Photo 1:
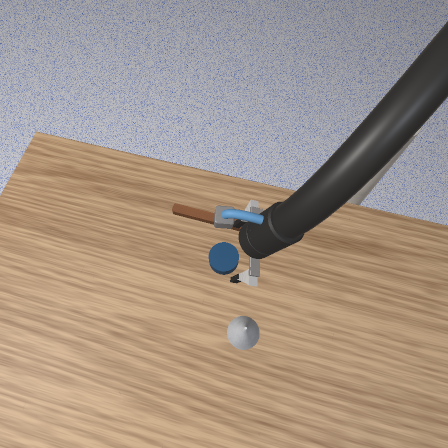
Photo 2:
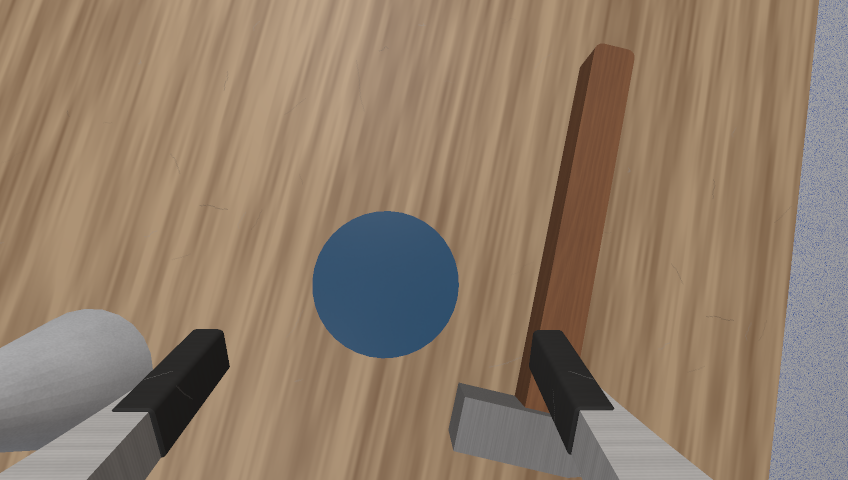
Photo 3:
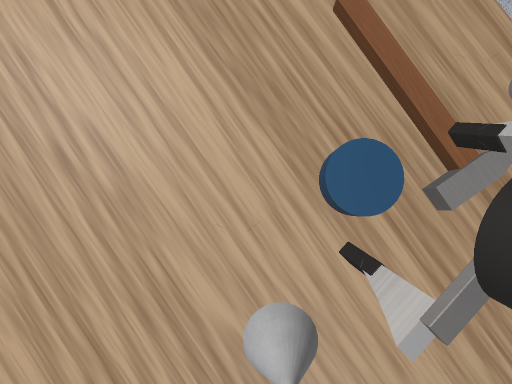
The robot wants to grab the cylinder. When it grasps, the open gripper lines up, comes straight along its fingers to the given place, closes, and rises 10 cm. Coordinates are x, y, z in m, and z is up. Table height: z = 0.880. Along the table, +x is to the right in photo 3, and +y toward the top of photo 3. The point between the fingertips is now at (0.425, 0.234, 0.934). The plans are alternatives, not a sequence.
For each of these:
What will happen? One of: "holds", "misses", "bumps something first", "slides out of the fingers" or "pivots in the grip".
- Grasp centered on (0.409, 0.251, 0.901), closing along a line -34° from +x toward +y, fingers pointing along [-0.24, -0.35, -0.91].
holds
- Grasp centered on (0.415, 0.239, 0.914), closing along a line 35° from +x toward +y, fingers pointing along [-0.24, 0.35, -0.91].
misses
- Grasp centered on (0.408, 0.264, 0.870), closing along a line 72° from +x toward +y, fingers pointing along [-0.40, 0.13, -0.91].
bumps something first
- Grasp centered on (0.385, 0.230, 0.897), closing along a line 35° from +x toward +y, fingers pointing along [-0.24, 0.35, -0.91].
bumps something first
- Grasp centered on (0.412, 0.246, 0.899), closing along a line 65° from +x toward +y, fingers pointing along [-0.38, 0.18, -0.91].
holds
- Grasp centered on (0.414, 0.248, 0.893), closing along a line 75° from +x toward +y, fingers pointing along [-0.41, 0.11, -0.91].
holds
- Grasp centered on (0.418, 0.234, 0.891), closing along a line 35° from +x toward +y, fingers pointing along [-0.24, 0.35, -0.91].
holds
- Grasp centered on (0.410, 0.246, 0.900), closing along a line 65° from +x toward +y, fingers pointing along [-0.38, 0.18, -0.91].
holds
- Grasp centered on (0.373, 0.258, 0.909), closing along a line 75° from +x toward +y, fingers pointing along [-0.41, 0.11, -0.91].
misses
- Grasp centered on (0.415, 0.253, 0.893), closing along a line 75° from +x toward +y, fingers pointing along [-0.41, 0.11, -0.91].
holds
